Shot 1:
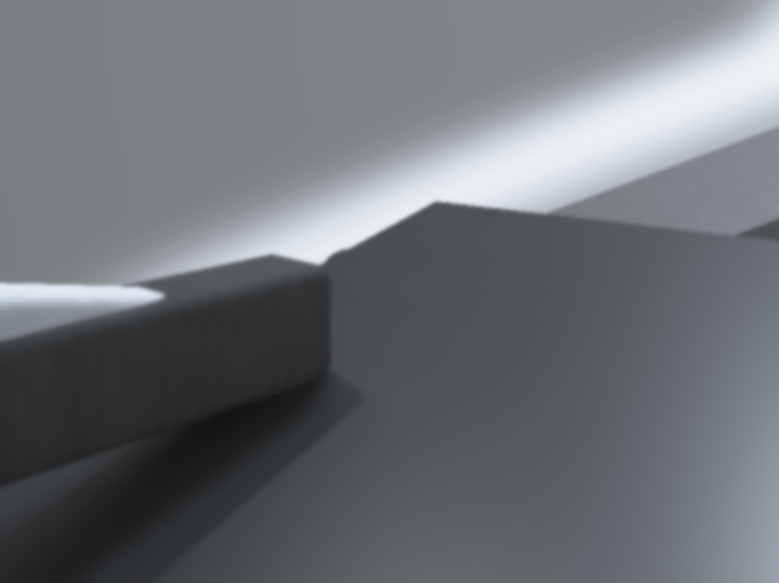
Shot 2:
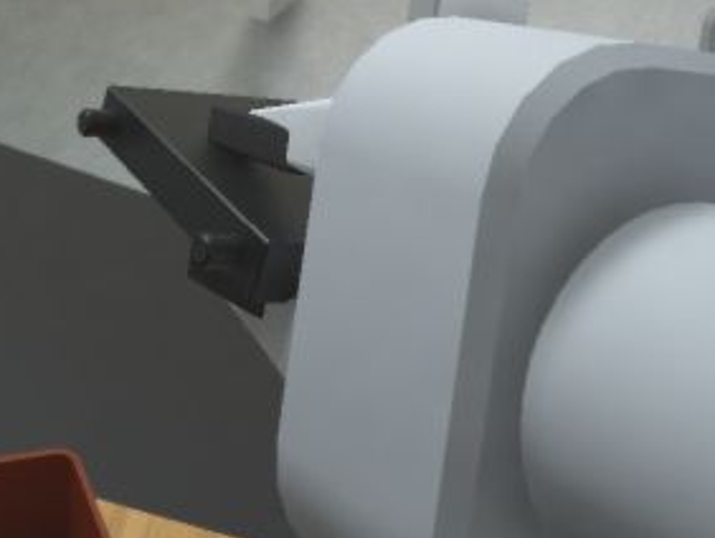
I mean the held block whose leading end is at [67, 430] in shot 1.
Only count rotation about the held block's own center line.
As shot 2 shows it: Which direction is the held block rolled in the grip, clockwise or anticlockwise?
Clockwise

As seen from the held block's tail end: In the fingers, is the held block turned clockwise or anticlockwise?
Anticlockwise
